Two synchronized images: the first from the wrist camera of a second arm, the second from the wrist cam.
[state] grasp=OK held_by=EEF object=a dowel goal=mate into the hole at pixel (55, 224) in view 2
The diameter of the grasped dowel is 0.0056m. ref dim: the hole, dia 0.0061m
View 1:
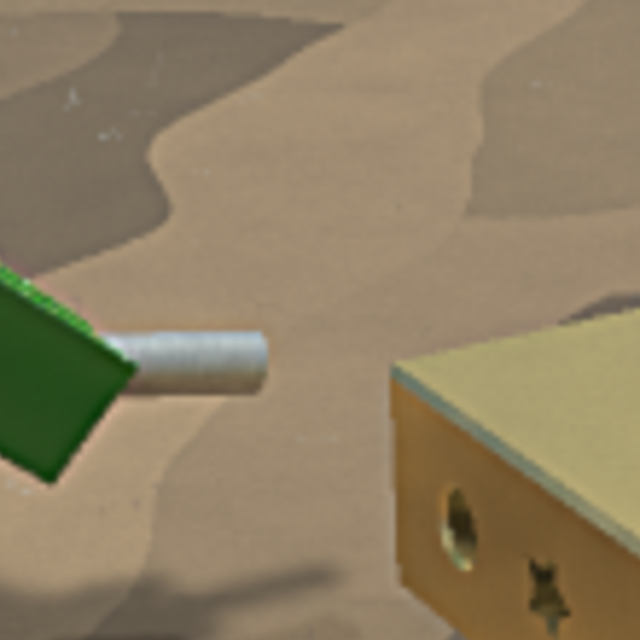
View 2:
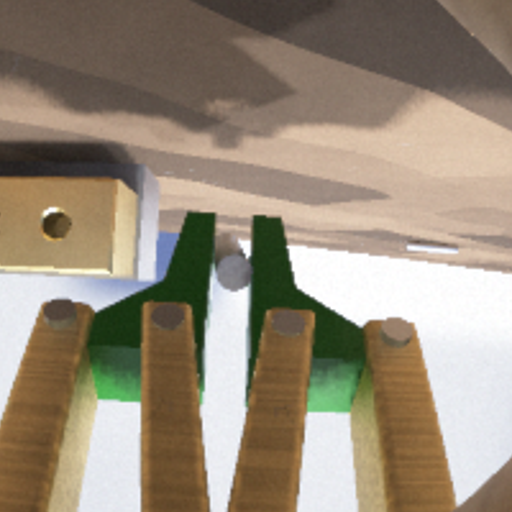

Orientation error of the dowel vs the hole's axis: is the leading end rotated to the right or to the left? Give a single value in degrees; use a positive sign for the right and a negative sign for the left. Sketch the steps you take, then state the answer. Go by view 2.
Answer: Leading end at (225, 246)
30 mm back along its center line: (233, 270)
If it were straight, that would be at (224, 237)
The difference has a component of 9.1 px to the right
At about 6.39 px/mm, that's 9.1 / 6.39 = 1.4 mm
Its rear end leans asin(1.4 / 30) = 3° that way, so its leading end points to the left
So: -3
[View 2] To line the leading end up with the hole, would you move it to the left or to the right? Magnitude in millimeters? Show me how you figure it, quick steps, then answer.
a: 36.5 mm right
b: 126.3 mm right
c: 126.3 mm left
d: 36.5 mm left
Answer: Leading end at (225, 246), hole at (55, 224)
Gap along the axis ≈ 2.0 mm
Pushed straight in, it lands at (225, 246)
Its miss has a component of 172.1 px to the right
Scale that way ≈ 4.71 px/mm
Offset = 172.1 / 4.71 = 36.5 mm
So: d
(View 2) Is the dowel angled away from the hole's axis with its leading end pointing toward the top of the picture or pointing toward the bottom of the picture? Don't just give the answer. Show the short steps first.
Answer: Leading end at (225, 246)
30 mm back along its center line: (233, 270)
If it were straight, that would be at (224, 237)
The difference has a component of 32.8 px toward the bottom of the picture
At about 6.38 px/mm, that's 32.8 / 6.38 = 5.1 mm
Its rear end leans asin(5.1 / 30) = 10° that way, so its leading end points toward the top of the picture
So: Up
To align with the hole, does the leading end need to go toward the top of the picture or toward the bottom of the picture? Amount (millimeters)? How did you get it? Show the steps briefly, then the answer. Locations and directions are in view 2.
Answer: Leading end at (225, 246), hole at (55, 224)
Gap along the axis ≈ 2.0 mm
Pushed straight in, it lands at (225, 246)
Its miss has a component of 24.4 px toward the bottom of the picture
Scale that way ≈ 4.77 px/mm
Offset = 24.4 / 4.77 = 5.1 mm
So: Up, 5.1 mm
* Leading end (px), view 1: (256, 362)
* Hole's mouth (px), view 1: (457, 527)
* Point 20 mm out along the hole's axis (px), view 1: (226, 585)
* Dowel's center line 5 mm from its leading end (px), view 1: (202, 363)
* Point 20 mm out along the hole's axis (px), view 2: (25, 215)
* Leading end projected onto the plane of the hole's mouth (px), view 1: (276, 358)
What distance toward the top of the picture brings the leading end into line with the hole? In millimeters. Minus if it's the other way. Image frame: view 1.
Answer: -17.6
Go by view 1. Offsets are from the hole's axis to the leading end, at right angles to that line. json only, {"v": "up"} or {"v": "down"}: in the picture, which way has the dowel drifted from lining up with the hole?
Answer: {"v": "up"}
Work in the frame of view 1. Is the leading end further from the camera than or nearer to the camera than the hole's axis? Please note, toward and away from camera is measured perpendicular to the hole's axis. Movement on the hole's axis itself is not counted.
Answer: Further
